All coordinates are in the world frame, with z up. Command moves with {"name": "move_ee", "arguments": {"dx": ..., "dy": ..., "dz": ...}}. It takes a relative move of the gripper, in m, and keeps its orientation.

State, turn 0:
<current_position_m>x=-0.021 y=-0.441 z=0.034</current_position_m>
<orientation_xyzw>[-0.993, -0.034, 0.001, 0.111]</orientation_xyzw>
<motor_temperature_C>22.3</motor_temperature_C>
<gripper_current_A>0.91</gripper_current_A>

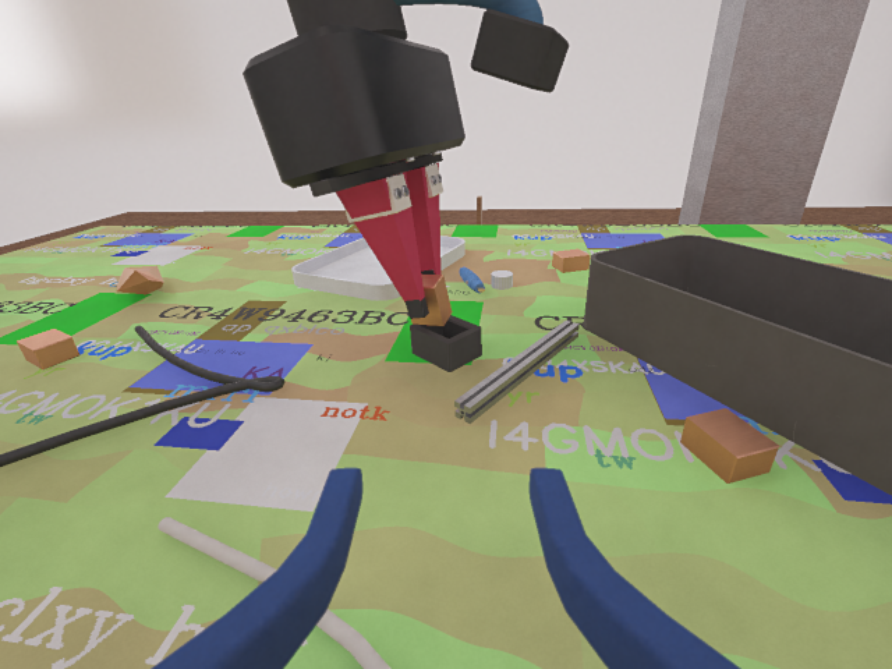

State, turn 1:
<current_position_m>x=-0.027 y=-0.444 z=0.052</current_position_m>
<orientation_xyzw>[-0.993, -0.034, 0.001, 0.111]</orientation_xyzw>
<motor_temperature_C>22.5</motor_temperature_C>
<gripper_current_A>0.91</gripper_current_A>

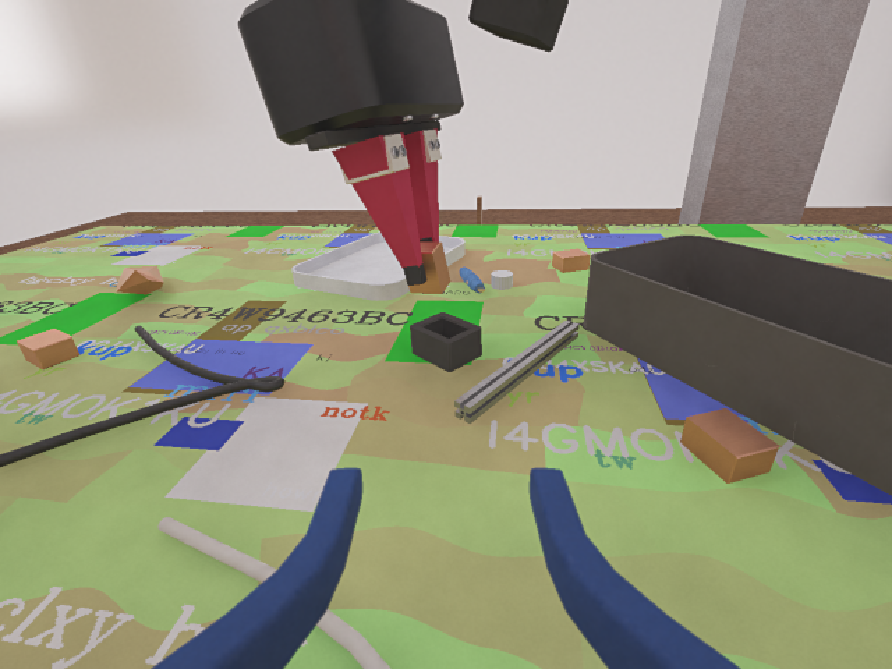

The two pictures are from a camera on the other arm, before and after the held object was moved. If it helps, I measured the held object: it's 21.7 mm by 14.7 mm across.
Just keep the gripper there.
{"name": "move_ee", "arguments": {"dx": 0.000, "dy": 0.000, "dz": 0.000}}
